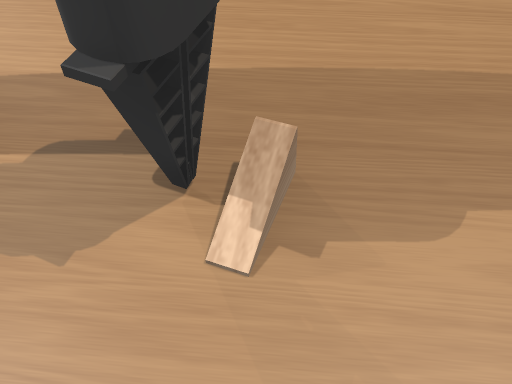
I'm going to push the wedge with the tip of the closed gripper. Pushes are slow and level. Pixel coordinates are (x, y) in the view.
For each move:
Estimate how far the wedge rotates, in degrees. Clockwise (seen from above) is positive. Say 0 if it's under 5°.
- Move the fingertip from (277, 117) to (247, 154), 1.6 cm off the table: -12
